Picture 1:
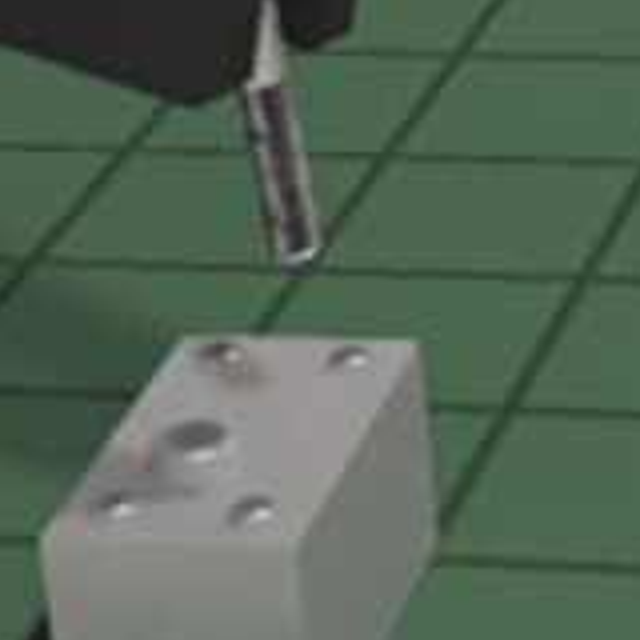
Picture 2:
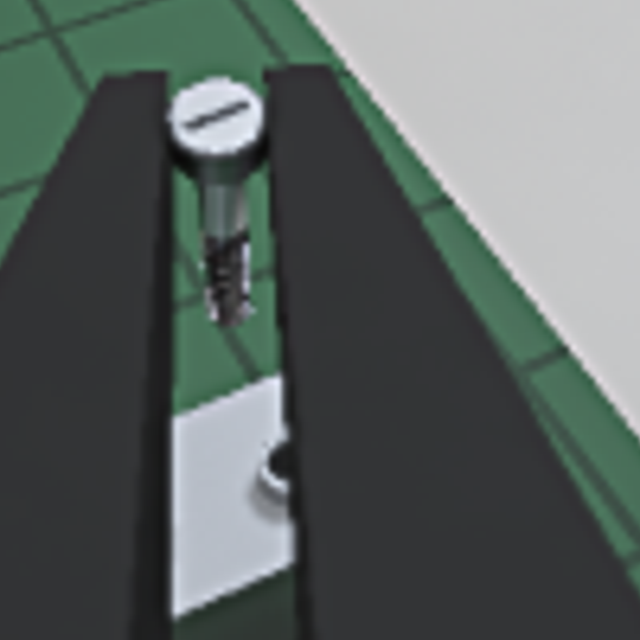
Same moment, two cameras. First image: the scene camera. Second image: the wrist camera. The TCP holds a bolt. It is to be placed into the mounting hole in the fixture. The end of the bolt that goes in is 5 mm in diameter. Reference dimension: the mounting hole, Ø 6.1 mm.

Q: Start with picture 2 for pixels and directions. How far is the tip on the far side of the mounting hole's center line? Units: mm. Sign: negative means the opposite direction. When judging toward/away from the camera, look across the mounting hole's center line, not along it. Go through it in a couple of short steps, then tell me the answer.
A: Picture 2: tip at [229, 308], mounting hole at [292, 462]
Picture 1: tip at [294, 252], mounting hole at [194, 435]
Let g be the gap along the axis, d the offset away from picture 2's camera, and s the offset to the right in picture 2
s ≈ -6.6 mm
In picture 2 it looks 16.9 mm out along the axis: 0.53 g + 0.85 d + 0.03 s = 16.9
In picture 1 it looks 15.4 mm out along the axis: 0.9 g - 0.31 d - 0.3 s = 15.4
Solving: g = 18.0 mm, d = 8.9 mm
=> 8.9

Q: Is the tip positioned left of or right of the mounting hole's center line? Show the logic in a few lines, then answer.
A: Tip at [229, 308], mounting hole at [292, 462]
Gap along the axis ≈ 18.0 mm
Pushed straight in, it lands at [234, 400]
Its miss has a component of 56.0 px left
Scale that way ≈ 8.52 px/mm
Offset = 56.0 / 8.52 = 6.6 mm
=> left

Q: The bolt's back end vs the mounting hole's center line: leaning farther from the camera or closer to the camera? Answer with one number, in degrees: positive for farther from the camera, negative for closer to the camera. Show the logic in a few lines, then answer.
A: If it were straight, the bolt would be seen about 38° from end-on
It's seen about 32° from end-on
Its back end leans 38 - 32 = 6° closer to the camera, so its tip points farther from the camera
=> -6
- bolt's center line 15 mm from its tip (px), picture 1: [265, 99]
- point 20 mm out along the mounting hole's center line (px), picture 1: [171, 239]
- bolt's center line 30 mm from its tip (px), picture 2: [218, 138]
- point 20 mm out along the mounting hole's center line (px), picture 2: [292, 361]
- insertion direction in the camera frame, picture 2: [0.02, 0.74, 0.67]
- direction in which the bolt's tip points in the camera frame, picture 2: [0.01, 0.66, 0.75]
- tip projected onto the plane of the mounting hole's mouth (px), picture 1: [312, 428]

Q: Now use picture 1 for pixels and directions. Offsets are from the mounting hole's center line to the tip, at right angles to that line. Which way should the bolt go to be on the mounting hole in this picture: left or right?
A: left

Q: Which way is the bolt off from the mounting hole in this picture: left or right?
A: right

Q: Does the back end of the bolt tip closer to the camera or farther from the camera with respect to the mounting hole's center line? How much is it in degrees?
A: farther, 4 degrees

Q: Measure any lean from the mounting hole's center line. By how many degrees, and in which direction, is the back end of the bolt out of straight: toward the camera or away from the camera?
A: 4°, away from the camera
